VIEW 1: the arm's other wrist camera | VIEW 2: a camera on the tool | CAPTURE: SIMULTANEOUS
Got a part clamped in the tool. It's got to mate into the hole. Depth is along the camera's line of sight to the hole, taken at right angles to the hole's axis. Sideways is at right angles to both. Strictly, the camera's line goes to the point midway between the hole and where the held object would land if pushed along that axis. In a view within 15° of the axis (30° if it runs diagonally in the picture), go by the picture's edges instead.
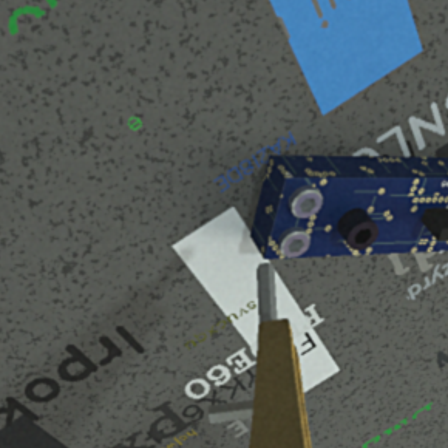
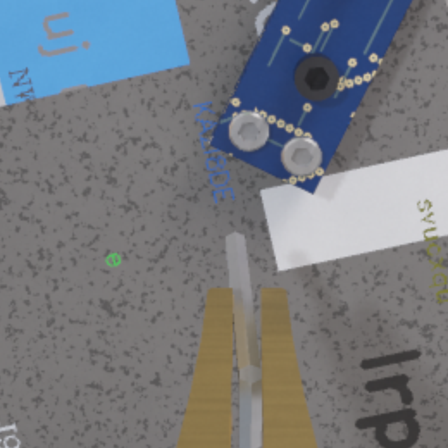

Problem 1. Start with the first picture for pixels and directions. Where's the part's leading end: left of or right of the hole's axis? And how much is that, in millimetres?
Left, 19.9 mm
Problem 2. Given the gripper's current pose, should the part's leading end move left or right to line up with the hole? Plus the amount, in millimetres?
Right, 19.9 mm
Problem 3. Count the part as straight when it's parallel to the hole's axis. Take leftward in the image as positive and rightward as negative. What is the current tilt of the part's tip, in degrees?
-21°
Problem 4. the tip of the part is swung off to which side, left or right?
right
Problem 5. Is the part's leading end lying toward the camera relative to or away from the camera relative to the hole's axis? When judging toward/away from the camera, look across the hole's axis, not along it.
Toward
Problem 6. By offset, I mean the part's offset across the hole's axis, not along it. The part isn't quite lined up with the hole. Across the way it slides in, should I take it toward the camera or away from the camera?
away
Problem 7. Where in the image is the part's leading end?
(265, 267)
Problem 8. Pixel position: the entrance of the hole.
(363, 236)
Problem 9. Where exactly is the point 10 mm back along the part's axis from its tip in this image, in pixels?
(267, 308)
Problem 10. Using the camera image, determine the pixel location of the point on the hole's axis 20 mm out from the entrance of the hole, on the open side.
(406, 294)
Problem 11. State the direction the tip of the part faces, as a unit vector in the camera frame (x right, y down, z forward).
[-0.06, -0.84, 0.54]
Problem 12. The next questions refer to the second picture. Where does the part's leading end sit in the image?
(235, 239)
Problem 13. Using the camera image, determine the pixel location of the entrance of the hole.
(316, 78)
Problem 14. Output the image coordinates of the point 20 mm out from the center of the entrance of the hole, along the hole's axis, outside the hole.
(324, 98)
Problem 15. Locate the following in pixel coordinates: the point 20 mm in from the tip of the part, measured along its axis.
(244, 325)
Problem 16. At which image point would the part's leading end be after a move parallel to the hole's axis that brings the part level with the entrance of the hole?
(236, 220)
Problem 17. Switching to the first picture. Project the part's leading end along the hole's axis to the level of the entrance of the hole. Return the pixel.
(245, 234)
